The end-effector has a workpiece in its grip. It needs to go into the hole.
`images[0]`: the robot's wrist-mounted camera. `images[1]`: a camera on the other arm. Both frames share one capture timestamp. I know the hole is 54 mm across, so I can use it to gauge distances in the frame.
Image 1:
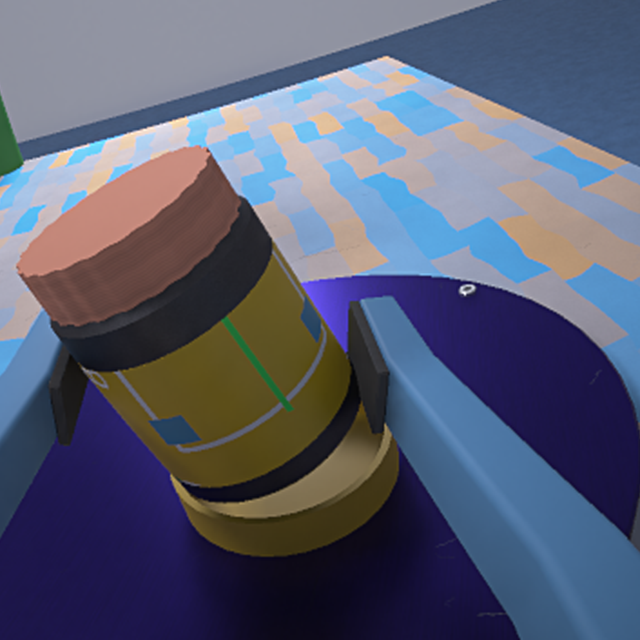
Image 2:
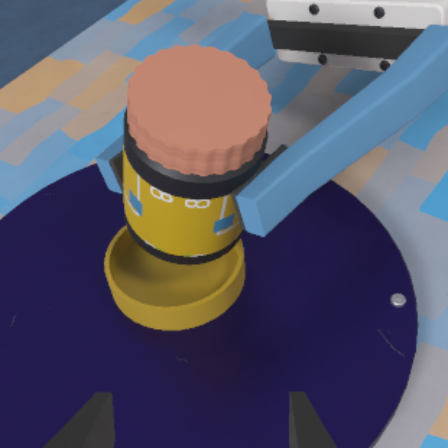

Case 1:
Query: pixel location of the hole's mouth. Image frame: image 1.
[279, 441]
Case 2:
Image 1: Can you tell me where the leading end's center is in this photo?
[269, 427]
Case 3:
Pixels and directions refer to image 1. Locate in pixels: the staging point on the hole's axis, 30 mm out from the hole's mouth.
[250, 353]
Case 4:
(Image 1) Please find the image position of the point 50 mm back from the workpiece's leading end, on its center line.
[154, 270]
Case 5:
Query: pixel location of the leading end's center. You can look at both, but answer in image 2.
[185, 216]
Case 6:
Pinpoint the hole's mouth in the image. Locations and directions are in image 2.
[173, 254]
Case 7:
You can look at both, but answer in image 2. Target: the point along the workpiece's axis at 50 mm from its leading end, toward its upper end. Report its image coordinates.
[196, 130]
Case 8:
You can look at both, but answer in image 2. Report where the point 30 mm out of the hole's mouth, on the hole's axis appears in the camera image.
[162, 202]
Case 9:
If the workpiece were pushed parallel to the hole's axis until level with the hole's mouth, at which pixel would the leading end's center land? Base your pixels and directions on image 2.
[189, 239]
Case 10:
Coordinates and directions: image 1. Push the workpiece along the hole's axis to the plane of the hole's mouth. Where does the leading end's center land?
[283, 467]
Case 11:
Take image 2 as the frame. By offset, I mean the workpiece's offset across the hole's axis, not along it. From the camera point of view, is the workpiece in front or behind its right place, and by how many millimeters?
Behind, 6.9 mm
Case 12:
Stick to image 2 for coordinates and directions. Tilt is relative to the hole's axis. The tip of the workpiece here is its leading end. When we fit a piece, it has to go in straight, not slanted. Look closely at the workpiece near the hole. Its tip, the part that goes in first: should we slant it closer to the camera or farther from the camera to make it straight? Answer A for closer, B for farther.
A
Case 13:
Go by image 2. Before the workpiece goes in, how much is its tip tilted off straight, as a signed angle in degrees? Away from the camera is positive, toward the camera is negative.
+11.2°
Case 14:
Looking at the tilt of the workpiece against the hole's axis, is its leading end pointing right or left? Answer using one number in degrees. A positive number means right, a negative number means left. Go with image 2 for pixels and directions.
-9.8
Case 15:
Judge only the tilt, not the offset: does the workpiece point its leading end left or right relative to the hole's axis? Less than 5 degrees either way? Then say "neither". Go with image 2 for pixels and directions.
Left
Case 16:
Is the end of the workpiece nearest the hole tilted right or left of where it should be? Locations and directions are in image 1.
right
